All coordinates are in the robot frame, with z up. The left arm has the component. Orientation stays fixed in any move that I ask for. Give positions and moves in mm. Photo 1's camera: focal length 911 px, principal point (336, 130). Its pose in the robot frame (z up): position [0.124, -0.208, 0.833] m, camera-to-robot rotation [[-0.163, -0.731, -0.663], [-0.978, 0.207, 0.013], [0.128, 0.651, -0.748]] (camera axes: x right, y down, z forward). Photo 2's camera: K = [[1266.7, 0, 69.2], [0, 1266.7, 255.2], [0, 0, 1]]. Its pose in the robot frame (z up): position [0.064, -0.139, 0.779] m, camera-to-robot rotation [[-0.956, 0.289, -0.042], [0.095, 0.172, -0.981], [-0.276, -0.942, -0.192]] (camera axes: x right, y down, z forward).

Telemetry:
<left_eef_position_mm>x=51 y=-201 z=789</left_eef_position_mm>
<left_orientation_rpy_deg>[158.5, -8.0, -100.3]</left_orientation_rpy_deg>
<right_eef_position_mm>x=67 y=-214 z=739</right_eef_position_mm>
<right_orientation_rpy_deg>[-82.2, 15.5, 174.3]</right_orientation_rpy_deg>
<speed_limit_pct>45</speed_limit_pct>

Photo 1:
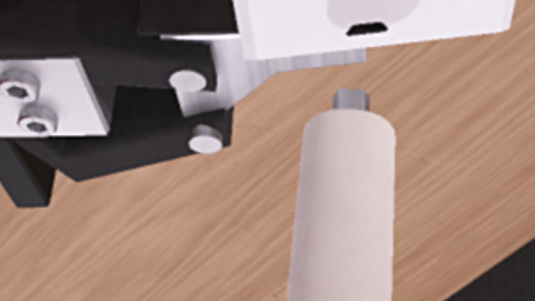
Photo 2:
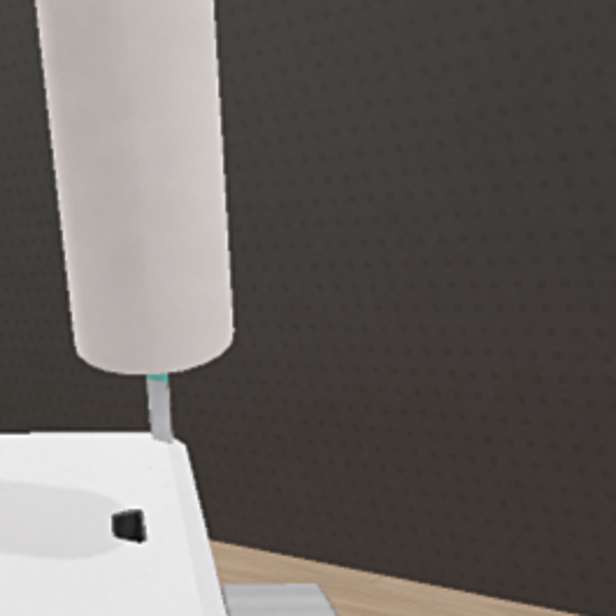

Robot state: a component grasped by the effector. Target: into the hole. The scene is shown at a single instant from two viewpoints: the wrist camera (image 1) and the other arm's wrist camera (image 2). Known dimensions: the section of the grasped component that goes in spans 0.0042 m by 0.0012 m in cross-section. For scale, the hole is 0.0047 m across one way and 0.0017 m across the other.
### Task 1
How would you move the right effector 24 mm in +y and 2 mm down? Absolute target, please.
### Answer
x=67 y=-190 z=737

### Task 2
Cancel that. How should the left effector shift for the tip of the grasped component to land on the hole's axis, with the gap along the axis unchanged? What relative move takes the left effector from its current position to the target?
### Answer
x=1 y=-3 z=1
